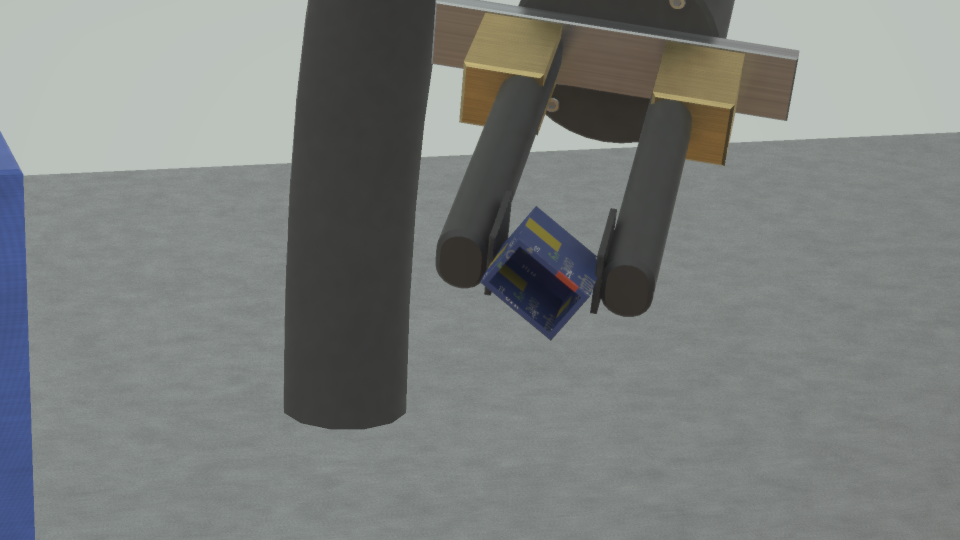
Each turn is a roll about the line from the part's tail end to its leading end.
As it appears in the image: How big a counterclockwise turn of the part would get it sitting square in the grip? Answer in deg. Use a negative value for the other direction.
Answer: 31
